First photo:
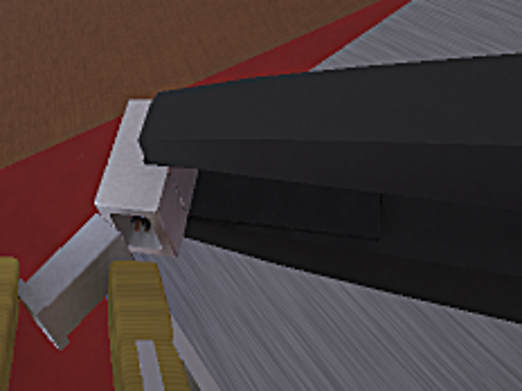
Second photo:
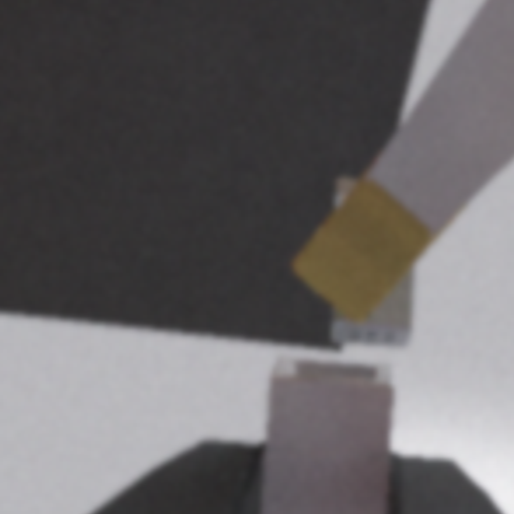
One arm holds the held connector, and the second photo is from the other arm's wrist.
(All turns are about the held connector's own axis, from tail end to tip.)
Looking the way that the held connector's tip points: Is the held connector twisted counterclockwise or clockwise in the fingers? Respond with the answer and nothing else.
Counterclockwise
